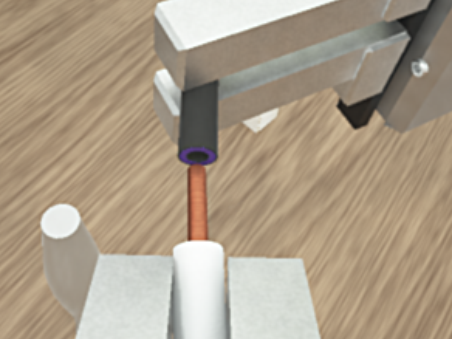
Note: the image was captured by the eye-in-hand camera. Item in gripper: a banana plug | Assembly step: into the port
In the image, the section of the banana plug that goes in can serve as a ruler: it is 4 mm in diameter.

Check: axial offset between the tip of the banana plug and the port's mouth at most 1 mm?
Yes

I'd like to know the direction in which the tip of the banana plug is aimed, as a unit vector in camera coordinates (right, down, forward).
[-0.03, -0.83, 0.56]

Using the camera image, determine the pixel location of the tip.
[196, 166]

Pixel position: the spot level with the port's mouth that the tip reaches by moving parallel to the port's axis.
[196, 165]

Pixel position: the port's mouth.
[197, 156]

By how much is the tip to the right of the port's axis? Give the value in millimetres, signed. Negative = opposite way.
-0.2

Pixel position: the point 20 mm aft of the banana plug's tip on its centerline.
[198, 260]

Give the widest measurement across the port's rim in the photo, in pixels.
23 px

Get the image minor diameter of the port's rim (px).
11 px

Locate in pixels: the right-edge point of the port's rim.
[209, 156]

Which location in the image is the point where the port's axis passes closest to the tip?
[197, 157]

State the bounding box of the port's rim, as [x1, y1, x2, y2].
[186, 150, 209, 162]

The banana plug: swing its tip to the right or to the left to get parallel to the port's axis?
Right

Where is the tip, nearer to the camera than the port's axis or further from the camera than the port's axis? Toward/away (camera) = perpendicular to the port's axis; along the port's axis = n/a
Further

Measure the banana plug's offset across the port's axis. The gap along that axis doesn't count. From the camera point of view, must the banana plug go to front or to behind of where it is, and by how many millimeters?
To front, 4.0 mm
